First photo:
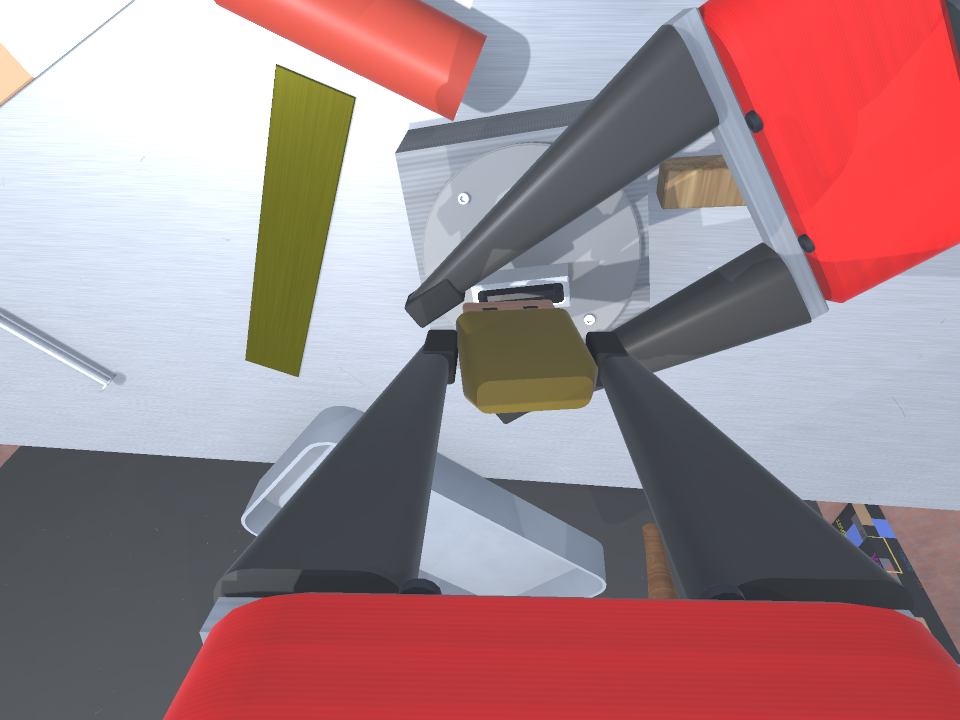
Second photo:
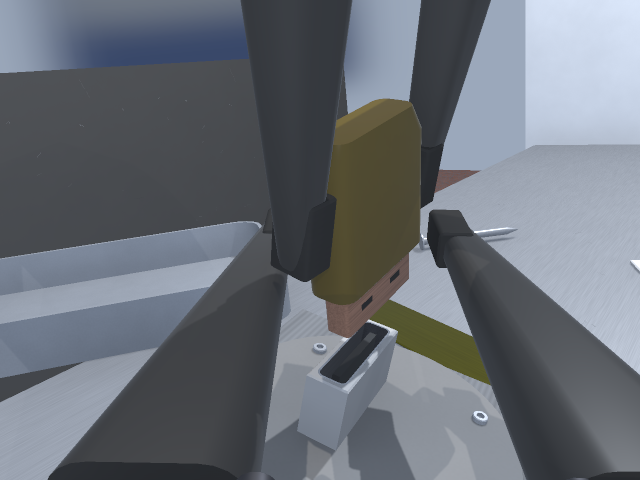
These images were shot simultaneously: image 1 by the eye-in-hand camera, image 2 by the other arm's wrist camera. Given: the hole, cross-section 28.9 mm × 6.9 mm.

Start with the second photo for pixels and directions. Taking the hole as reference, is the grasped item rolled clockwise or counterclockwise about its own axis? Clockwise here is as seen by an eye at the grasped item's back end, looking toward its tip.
Clockwise

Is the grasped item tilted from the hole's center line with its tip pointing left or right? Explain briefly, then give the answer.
Tip at [370, 302]
30 mm back along its center line: [366, 193]
If it were straight, that would be at [395, 187]
The difference has a component of 27.1 px left
At about 4.53 px/mm, that's 27.1 / 4.53 = 6.0 mm
Its back end leans asin(6.0 / 30) = 12° that way, so its tip points right
Answer: Right

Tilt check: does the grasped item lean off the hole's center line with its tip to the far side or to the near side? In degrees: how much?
Far side, 10°

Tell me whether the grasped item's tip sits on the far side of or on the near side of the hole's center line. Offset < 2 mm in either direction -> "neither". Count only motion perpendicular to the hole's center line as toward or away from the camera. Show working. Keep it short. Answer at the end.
The second photo: tip at [370, 302], hole at [356, 350]
The first photo: tip at [507, 310], hole at [520, 296]
Let g be the gap along the axis, d the offset away from the second photo's camera, and s the offset to the right in the second photo
s ≈ 1.0 mm
In the second photo it looks 12.0 mm out along the axis: 0.83 g + 0.55 d = 12.0
In the first photo it looks -3.1 mm across the axis (right is positive): -0.81 d - 0.58 s = -3.1
Solving: g = 12.4 mm, d = 3.1 mm
Answer: Far side
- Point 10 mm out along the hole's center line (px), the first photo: [518, 306]
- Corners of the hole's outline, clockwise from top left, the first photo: [476, 291], [562, 282], [564, 302], [479, 310]
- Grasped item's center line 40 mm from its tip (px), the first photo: [530, 380]
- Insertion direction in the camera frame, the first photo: [0.14, -0.43, 0.89]
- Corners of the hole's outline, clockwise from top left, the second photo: [366, 321], [389, 330], [344, 385], [317, 373]
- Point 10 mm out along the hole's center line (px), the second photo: [363, 316]
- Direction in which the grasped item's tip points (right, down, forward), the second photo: [0.08, 0.86, 0.51]
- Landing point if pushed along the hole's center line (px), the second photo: [361, 344]
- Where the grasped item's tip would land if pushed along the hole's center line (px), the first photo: [510, 297]

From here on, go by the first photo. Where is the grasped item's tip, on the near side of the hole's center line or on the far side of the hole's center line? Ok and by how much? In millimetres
Far side, 1.1 mm

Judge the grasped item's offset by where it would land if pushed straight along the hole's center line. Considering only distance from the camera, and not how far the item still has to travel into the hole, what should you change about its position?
Move it closer to the camera
